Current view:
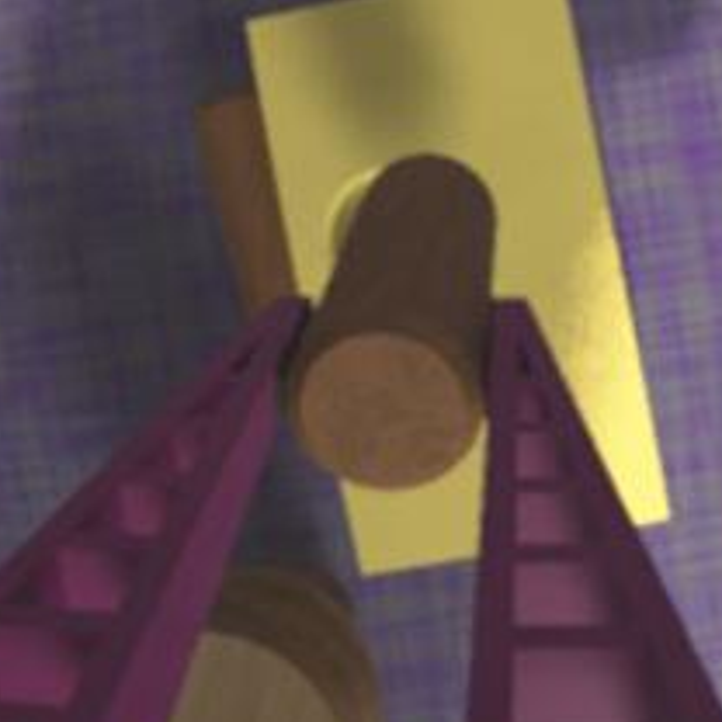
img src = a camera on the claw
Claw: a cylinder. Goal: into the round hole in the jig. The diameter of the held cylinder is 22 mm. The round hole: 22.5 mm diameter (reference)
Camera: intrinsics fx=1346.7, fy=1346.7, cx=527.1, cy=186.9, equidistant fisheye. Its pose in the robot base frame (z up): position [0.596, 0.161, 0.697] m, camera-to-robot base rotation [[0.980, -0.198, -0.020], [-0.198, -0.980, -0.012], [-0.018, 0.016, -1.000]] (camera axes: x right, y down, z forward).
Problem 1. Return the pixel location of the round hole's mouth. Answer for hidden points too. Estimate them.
[394, 239]

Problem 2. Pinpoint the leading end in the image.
[429, 216]

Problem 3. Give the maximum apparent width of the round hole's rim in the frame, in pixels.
131 px

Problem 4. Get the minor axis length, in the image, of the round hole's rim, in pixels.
129 px

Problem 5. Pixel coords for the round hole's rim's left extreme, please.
[329, 238]

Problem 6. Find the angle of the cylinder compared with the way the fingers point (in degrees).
0.0°

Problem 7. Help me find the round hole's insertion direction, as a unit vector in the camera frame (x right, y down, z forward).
[0.02, -0.02, 1.00]

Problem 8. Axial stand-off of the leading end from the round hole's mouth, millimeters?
Hard to tell from nearly end-on: roughly 3 to 27 mm. A look from the side would settle it.

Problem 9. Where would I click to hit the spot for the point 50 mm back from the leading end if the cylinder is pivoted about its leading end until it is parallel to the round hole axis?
[392, 232]

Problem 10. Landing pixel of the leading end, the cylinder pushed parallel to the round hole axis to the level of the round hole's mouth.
[436, 213]

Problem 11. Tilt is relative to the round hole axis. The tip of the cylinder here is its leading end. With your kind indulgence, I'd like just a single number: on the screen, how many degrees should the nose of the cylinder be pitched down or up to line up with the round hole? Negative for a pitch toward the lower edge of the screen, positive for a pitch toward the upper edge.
-14.5°

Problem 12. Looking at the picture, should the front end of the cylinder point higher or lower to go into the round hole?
lower

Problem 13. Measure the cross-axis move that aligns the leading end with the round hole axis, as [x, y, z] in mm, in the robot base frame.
[-8.0, -2.8, 0.0]

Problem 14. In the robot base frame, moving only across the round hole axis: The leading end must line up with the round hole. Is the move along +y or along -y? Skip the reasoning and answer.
-y

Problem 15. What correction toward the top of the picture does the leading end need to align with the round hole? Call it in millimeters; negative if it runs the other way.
-4.3

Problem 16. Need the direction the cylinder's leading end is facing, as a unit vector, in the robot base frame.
[0.03, 0.25, -0.97]
